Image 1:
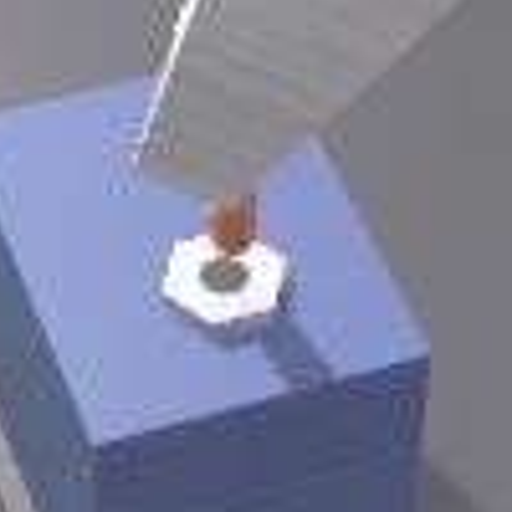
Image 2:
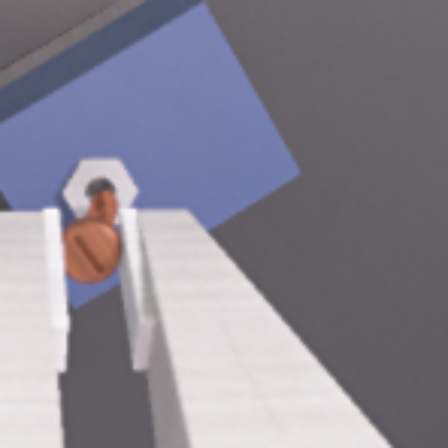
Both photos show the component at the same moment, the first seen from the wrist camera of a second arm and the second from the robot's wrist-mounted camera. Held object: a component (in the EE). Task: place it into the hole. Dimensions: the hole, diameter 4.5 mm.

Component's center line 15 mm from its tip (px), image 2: (96, 230)
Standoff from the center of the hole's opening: 4.6 mm
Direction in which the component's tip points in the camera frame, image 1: [0.03, 0.45, 0.89]
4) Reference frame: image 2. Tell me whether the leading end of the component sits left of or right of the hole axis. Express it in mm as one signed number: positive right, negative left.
+0.2
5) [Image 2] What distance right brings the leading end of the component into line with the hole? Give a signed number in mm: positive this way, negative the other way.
-0.2
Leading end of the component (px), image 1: (232, 237)
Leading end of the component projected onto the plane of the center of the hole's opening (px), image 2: (101, 196)
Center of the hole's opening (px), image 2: (100, 192)
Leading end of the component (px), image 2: (105, 204)
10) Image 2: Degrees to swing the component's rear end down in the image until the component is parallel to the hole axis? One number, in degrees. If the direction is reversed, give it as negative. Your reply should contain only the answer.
+1
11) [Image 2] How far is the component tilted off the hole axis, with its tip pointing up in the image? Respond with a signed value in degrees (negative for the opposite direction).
-1
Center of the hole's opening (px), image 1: (224, 275)
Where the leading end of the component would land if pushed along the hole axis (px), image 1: (232, 275)
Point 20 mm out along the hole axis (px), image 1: (227, 103)
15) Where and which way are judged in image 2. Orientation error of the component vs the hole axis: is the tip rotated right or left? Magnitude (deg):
10° right
